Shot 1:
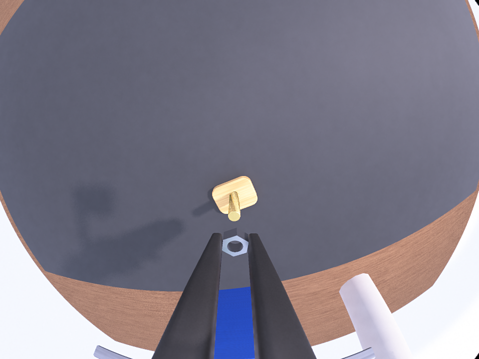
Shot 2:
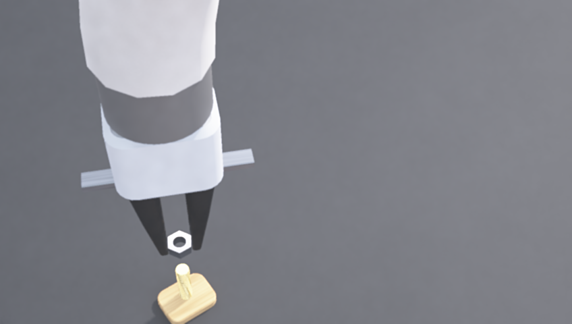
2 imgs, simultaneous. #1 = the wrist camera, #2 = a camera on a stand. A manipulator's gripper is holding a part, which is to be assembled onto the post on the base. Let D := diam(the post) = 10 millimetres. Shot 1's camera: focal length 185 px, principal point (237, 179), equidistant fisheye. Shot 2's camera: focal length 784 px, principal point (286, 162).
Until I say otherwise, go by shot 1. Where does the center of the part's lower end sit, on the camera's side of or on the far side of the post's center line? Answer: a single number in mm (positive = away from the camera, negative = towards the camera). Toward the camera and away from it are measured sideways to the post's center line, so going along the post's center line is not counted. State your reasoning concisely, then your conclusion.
Shot 1: leading end at (235, 238), post at (234, 216)
Shot 2: leading end at (180, 248), post at (182, 269)
Let g be the gap along the axis, d the offset away from shot 1's camera, and s the offset to the right in shot 1
s ≈ 1.0 mm
In shot 1 it looks 14.7 mm out along the axis: 0.55 g + 0.84 d - 0.01 s = 14.7
In shot 2 it looks 15.1 mm out along the axis: 0.53 g - 0.85 d - 0.01 s = 15.1
Solving: g = 27.6 mm, d = -0.6 mm
=> -0.6

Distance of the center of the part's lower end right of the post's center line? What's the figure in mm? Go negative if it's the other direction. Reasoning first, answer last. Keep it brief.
Leading end at (235, 238), post at (234, 216)
Gap along the axis ≈ 27.7 mm
Pushed straight on, it lands at (235, 216)
Its miss has a component of 1.2 px right
Scale that way ≈ 1.25 px/mm
Offset = 1.2 / 1.25 = 1.0 mm
=> 1.0

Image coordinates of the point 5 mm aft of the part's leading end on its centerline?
(235, 243)

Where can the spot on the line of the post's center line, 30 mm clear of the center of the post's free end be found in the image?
(233, 240)

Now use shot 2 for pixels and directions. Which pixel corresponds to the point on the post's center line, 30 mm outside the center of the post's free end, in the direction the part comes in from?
(178, 247)

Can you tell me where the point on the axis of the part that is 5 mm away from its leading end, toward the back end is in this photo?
(179, 244)

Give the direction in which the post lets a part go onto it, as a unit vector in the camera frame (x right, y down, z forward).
[-0.02, 0.63, 0.78]

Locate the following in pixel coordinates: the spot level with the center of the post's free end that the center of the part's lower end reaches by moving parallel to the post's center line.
(183, 268)

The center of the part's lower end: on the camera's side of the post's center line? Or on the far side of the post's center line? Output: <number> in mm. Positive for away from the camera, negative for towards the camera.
0.5
